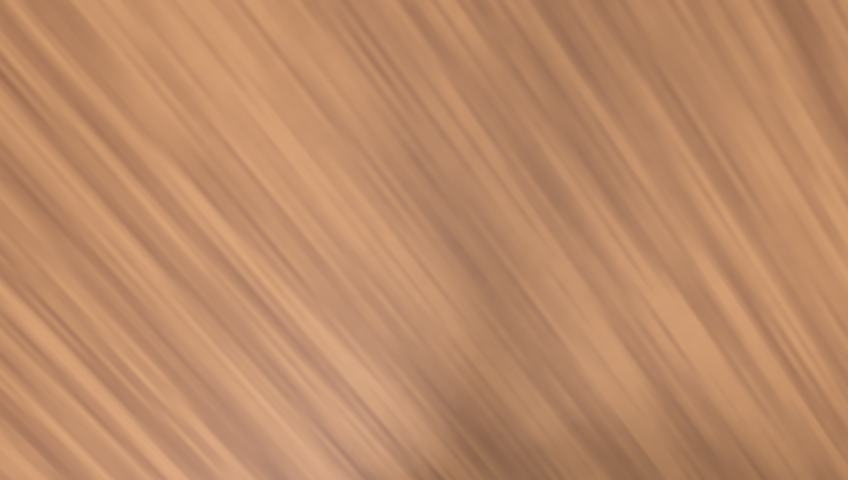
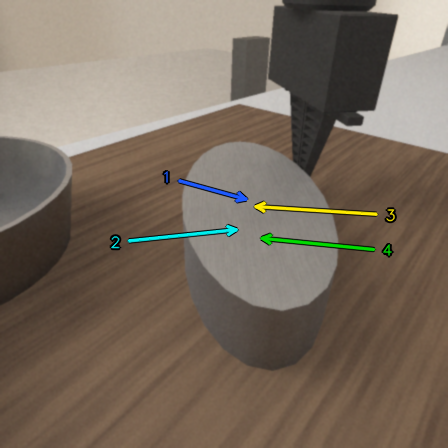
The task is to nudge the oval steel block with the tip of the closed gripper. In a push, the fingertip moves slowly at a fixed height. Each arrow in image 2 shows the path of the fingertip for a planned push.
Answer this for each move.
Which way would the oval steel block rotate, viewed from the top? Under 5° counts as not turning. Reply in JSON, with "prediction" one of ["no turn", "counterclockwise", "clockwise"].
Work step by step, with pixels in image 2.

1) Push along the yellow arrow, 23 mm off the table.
Center of mass: (251, 222)
Path: (376, 214) to (256, 206)
Looking along the push, its line passes 16 mm right of the center of mass.
Pushing on the right turns it counterclockwise.
Answer: {"prediction": "counterclockwise"}
